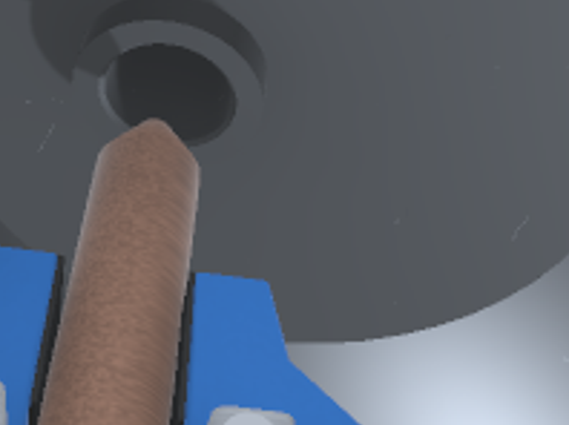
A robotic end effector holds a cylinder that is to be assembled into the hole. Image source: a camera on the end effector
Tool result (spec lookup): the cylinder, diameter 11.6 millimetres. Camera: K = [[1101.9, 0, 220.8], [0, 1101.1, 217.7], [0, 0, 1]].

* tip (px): [155, 131]
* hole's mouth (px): [167, 97]
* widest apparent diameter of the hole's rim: 130 px
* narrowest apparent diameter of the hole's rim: 94 px
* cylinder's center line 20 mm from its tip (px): [132, 259]
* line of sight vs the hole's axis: 43.2°
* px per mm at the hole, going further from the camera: 6.3
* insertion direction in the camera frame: [0.13, -0.74, 0.66]
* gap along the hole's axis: 4 mm
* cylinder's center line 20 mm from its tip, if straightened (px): [121, 264]
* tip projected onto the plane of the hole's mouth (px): [161, 106]
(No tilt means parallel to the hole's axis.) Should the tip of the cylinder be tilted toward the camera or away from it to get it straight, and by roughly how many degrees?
Toward the camera, 3.4°
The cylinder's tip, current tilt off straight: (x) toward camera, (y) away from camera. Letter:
y
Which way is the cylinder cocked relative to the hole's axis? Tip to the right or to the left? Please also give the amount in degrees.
2.8° left
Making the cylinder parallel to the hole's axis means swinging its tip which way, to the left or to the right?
right
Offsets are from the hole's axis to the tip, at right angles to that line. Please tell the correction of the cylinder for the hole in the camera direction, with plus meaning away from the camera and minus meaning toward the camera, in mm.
-2 mm
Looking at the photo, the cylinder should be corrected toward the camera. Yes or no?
Yes
